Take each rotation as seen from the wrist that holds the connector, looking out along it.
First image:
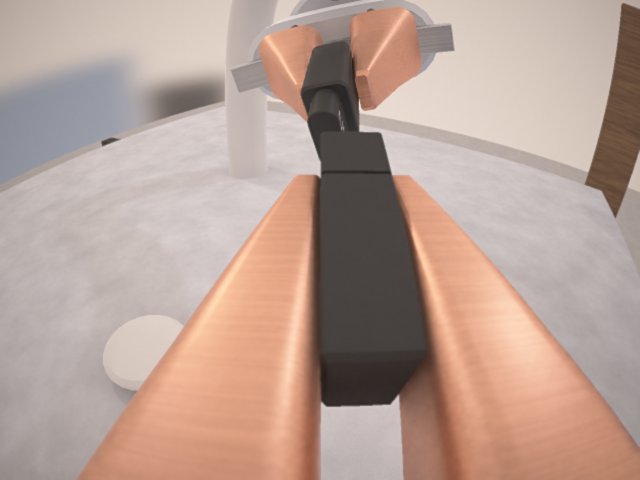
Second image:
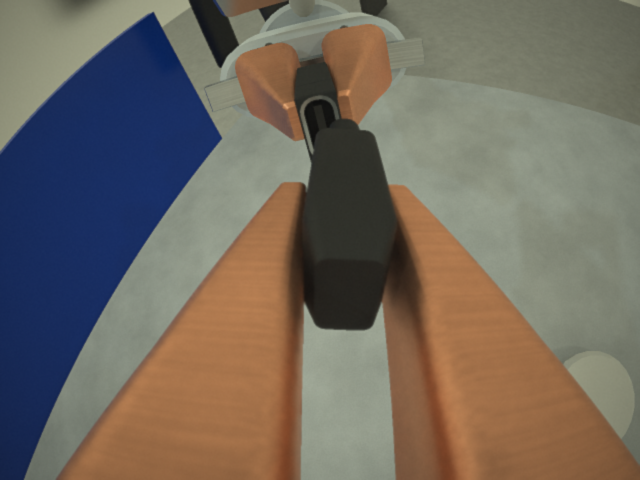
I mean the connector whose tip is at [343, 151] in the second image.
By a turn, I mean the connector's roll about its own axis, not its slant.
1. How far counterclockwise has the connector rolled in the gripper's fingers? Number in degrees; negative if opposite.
0

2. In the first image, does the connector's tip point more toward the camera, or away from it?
Toward

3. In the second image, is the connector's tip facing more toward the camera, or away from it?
Away
